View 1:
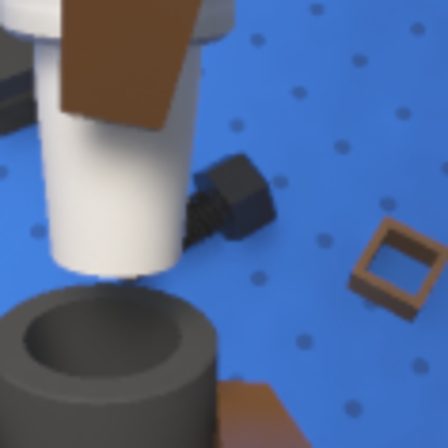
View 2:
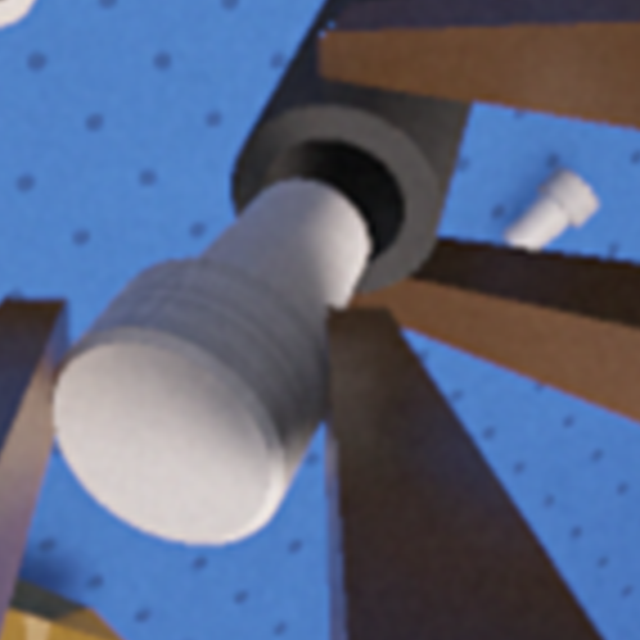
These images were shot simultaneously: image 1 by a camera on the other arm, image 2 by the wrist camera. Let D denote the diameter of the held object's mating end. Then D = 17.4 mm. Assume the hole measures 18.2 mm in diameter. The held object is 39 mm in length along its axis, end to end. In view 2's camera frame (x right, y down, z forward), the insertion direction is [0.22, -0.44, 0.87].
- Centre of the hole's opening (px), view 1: [102, 336]
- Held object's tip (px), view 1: [116, 254]
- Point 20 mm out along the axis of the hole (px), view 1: [100, 177]
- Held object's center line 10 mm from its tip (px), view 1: [117, 168]
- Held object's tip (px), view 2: [308, 235]
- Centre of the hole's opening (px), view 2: [333, 203]
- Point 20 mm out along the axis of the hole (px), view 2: [295, 294]
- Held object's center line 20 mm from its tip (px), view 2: [240, 330]
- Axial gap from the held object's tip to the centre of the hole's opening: 10.3 mm
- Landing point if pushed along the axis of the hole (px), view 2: [327, 191]
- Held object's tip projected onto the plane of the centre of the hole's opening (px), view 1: [117, 332]
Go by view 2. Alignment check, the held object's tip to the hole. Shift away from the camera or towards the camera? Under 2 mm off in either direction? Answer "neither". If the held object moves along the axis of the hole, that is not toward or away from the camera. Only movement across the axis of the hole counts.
neither
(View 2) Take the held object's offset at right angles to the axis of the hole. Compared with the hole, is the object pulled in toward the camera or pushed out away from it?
Pulled in
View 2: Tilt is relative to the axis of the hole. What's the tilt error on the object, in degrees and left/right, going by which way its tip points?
7.4° right
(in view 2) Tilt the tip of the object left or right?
Left
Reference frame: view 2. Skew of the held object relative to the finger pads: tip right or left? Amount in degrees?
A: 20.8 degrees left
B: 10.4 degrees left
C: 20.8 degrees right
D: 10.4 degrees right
C
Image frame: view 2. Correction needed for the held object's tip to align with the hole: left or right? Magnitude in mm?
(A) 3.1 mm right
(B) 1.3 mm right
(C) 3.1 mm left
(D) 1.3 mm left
B
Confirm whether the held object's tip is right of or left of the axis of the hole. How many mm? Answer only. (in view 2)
1.3 mm left
